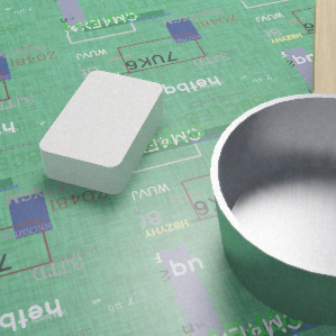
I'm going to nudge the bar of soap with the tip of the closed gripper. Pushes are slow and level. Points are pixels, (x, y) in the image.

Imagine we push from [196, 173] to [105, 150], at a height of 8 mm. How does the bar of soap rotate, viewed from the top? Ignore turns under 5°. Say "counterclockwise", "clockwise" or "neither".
clockwise
